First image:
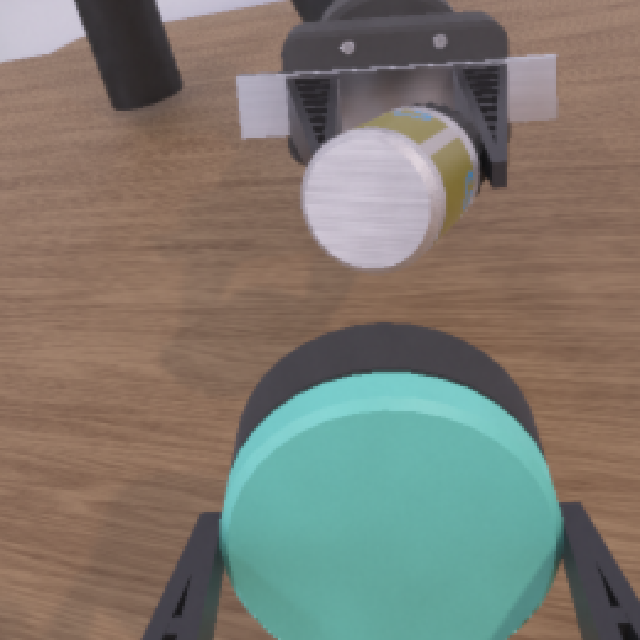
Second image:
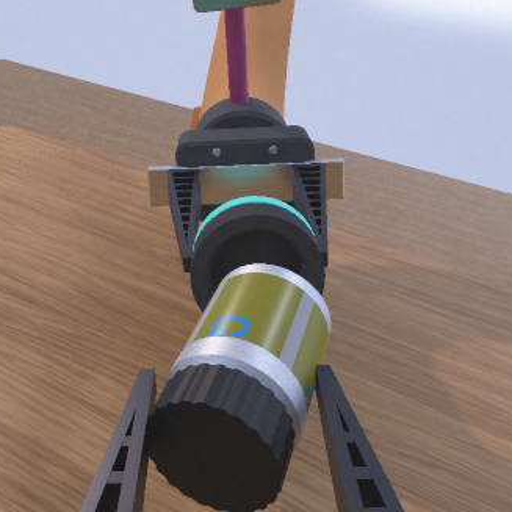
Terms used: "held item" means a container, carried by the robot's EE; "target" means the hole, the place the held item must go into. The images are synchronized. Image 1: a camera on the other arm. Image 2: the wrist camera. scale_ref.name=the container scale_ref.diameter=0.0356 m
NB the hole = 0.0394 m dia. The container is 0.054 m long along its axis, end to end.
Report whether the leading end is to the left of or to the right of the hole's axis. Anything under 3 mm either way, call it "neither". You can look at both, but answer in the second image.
right
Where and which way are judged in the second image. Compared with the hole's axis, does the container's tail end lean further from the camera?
yes
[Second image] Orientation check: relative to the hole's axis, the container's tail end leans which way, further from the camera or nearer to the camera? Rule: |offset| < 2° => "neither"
further
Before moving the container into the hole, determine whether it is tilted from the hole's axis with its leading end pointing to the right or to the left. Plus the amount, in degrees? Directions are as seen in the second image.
right, 21°
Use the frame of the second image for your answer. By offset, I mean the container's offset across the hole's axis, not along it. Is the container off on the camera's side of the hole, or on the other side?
the camera's side
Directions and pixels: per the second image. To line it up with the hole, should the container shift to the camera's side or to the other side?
the other side
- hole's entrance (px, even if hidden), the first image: [386, 456]
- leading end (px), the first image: [366, 205]
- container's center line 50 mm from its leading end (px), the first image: [425, 163]
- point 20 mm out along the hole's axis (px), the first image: [383, 394]
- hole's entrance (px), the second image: [257, 278]
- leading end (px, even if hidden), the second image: [273, 310]
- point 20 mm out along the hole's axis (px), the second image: [260, 302]
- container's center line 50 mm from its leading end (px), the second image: [217, 443]
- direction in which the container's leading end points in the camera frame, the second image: [0.35, -0.39, 0.85]
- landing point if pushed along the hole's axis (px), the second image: [260, 227]
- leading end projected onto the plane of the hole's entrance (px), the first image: [370, 350]
